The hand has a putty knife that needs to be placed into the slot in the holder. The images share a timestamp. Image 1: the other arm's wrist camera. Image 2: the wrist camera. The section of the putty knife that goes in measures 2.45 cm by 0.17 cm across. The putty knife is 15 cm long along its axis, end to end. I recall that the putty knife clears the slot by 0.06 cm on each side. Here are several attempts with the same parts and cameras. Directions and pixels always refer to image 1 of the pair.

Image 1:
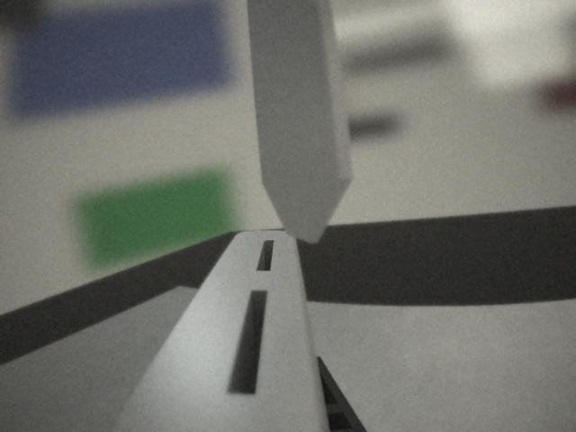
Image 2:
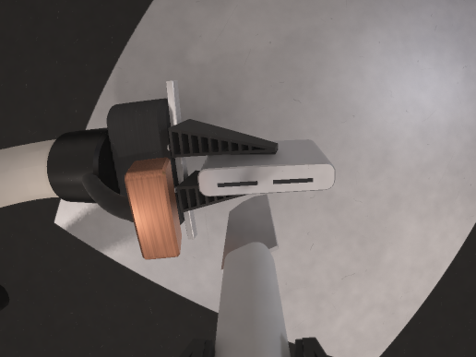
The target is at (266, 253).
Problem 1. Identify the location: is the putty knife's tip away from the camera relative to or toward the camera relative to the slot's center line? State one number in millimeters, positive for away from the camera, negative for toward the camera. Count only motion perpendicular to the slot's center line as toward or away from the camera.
-29
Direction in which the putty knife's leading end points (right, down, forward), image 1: [0.09, 0.99, 0.13]

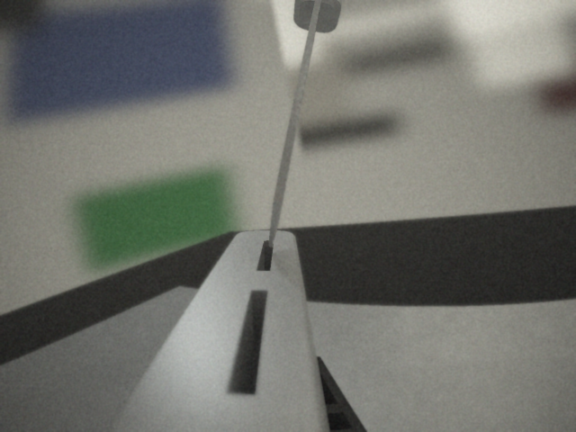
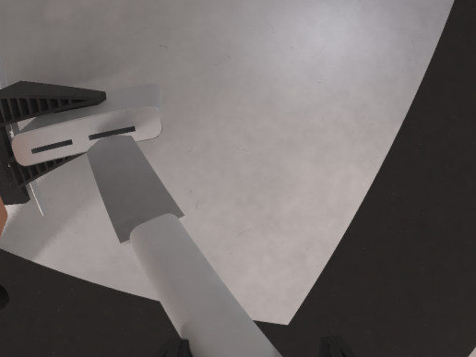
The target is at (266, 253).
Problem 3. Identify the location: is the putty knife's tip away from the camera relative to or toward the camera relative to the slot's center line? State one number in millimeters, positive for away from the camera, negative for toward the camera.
-3
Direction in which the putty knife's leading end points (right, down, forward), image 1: [-0.18, 0.97, -0.17]

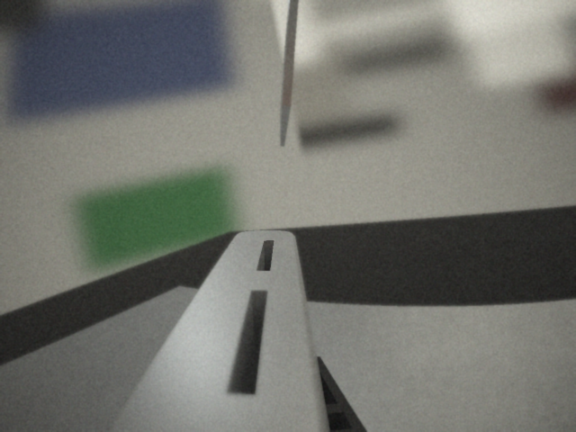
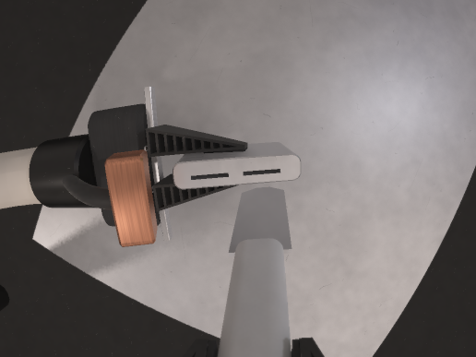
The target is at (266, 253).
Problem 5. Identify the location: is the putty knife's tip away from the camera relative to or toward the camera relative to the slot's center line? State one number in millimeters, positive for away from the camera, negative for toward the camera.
-2
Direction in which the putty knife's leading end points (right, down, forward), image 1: [-0.07, 0.96, 0.28]

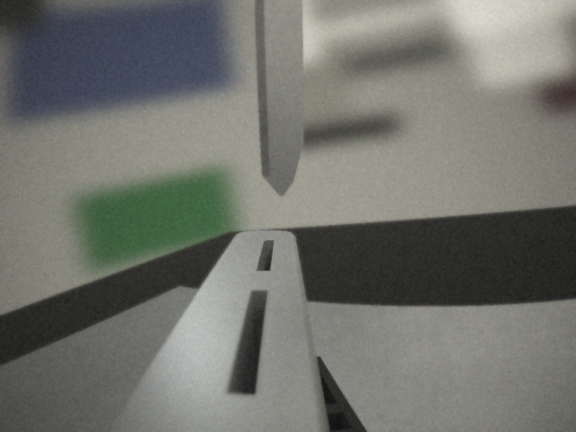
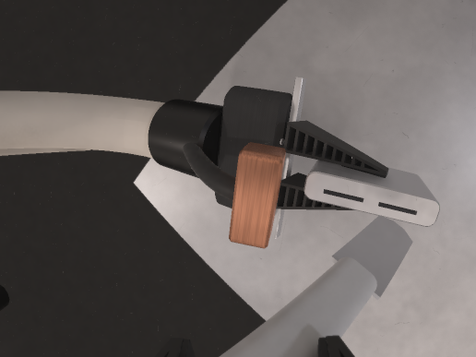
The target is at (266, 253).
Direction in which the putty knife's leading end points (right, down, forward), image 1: [0.02, 0.87, 0.49]

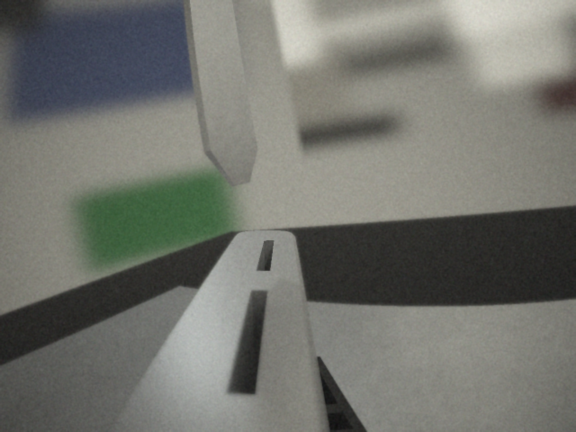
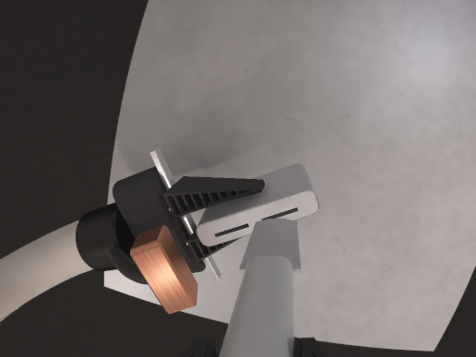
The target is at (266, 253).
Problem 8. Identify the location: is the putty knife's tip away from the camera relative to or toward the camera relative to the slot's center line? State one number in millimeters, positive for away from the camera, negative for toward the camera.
0
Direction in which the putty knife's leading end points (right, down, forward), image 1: [0.18, 0.97, 0.16]

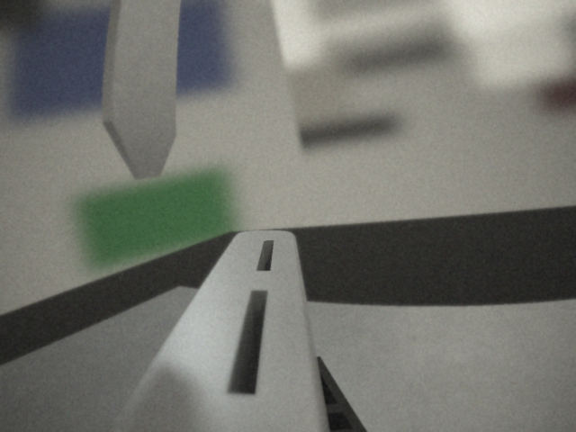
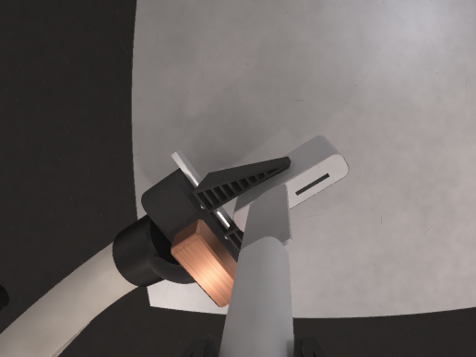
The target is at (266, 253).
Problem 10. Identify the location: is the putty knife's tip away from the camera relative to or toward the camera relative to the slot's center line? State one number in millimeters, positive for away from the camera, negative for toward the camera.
-19
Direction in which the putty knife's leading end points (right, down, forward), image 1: [0.03, 0.98, 0.17]
